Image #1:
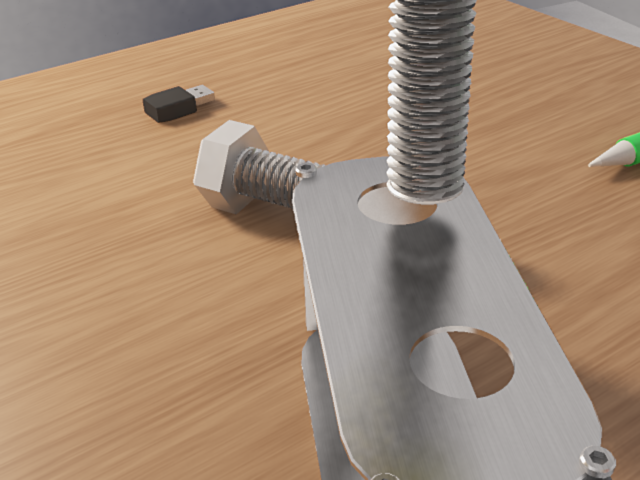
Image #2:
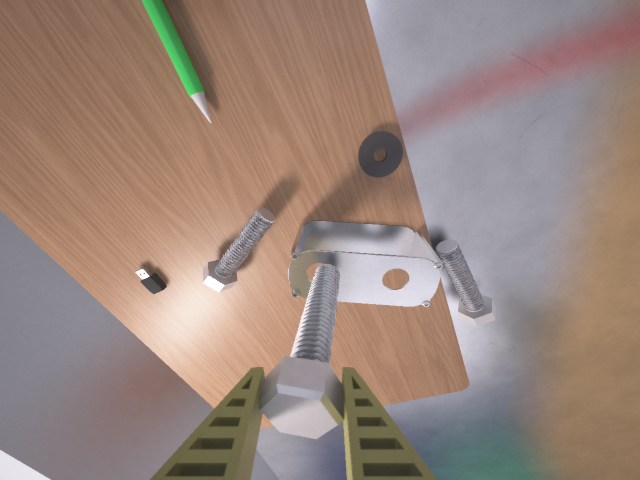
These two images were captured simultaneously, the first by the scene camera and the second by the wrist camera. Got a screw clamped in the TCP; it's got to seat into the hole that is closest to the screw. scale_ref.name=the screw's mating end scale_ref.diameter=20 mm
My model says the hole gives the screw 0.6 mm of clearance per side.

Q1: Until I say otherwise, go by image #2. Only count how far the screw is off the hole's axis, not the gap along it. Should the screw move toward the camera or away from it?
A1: away
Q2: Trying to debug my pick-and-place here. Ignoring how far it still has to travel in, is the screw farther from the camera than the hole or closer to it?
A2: Closer
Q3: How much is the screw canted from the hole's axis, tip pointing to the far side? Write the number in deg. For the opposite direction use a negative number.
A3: 1
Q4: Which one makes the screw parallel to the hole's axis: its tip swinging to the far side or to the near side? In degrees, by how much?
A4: near side, 1 deg
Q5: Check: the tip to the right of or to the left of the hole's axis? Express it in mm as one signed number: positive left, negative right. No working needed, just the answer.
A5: -6
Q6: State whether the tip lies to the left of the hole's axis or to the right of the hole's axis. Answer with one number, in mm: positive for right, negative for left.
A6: 6
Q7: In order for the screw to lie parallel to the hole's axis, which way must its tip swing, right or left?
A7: left
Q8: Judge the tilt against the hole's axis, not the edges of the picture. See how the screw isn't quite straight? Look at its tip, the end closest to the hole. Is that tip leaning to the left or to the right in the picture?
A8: Right
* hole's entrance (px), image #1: (397, 202)
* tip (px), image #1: (425, 188)
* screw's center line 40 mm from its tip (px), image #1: (431, 31)
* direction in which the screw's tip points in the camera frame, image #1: [0.03, 0.87, 0.50]
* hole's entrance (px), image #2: (319, 274)
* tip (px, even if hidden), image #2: (327, 274)
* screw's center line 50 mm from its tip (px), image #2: (317, 323)
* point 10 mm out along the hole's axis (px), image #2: (318, 281)
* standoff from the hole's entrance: 8 mm
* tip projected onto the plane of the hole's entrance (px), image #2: (327, 268)
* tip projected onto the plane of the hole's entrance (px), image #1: (423, 212)
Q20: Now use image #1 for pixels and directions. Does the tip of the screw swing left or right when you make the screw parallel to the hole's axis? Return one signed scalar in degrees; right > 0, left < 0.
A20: -1
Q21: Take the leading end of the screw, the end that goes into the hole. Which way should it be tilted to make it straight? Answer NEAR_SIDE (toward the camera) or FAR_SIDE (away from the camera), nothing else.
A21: FAR_SIDE
